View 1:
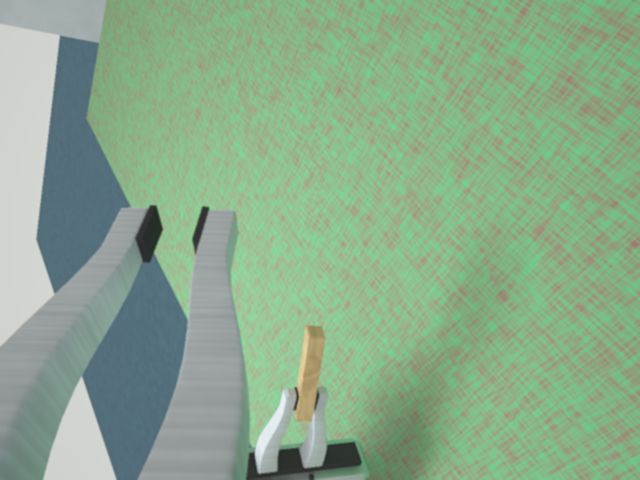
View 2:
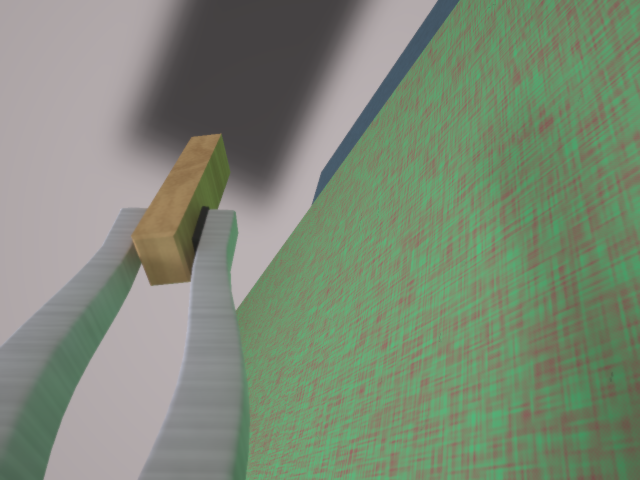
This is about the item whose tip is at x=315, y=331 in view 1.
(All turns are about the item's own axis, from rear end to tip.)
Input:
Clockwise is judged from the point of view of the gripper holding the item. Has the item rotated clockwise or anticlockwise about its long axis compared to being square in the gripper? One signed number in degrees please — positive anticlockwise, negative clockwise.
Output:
7.7
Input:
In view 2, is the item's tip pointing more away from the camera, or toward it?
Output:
away
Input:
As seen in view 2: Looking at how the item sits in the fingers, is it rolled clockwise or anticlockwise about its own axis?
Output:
anticlockwise
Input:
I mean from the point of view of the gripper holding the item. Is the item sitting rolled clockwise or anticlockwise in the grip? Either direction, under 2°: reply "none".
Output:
anticlockwise
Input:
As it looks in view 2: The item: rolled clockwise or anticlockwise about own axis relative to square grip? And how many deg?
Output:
7.7° anticlockwise
